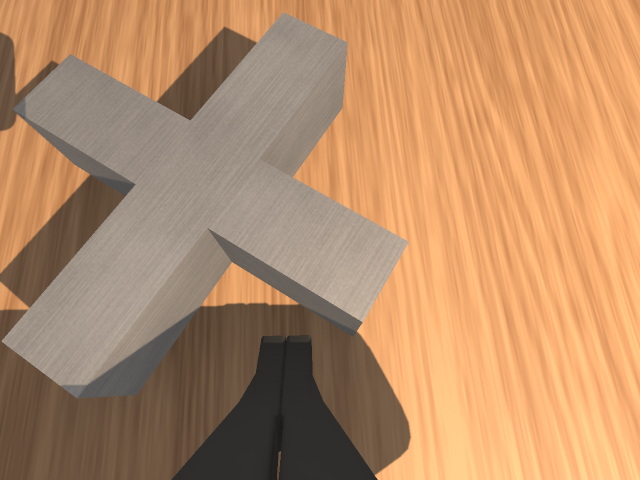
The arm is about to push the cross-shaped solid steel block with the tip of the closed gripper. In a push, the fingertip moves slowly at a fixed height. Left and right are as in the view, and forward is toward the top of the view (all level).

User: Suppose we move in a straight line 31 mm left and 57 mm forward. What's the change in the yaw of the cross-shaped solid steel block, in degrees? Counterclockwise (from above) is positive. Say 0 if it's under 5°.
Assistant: 0

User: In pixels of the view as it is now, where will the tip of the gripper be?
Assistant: (204, 185)
